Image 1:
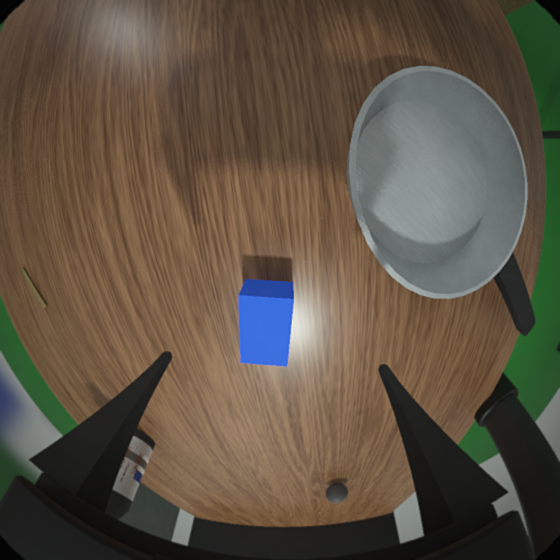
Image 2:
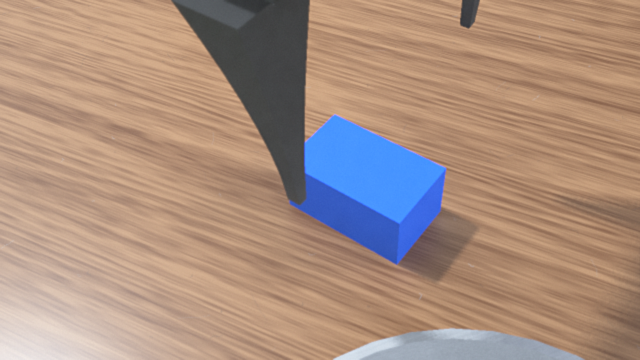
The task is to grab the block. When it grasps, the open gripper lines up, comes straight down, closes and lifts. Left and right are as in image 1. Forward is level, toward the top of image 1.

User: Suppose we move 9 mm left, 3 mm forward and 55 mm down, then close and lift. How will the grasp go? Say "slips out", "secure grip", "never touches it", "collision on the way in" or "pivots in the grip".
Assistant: secure grip

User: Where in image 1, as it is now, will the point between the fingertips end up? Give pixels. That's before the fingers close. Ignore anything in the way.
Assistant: (265, 305)

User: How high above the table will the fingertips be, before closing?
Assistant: 21 mm
